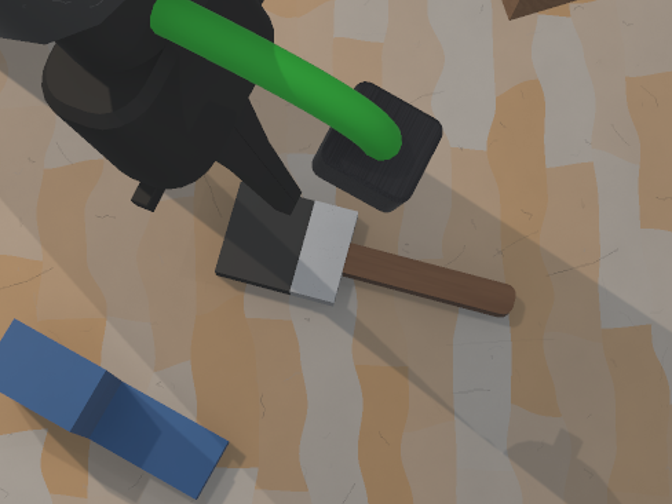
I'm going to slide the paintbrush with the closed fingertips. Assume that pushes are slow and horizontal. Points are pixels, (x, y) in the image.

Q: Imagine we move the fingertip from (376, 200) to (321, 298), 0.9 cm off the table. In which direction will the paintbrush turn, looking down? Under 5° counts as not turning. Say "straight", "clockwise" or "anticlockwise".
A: clockwise
